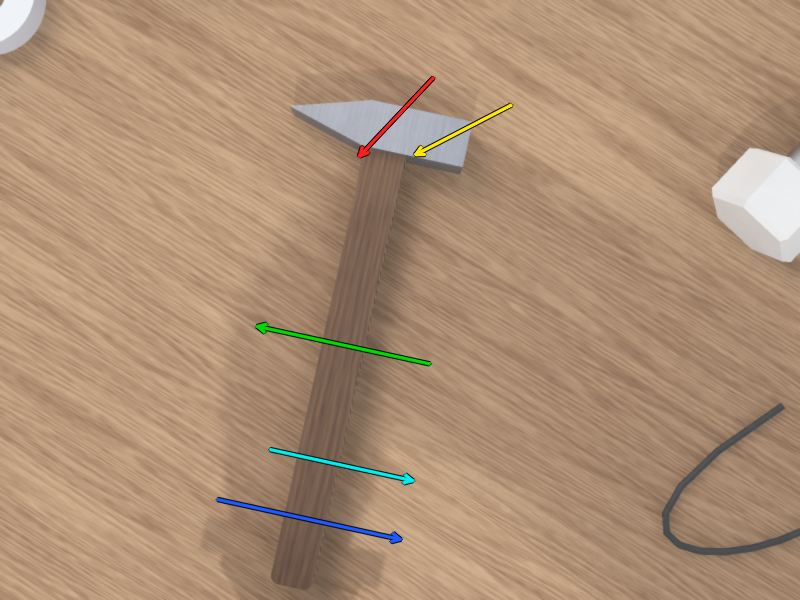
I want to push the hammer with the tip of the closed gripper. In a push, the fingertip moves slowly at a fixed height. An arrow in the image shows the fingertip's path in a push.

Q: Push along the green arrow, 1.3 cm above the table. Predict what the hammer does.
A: It slides, and turns clockwise by about 35° (seen from above).
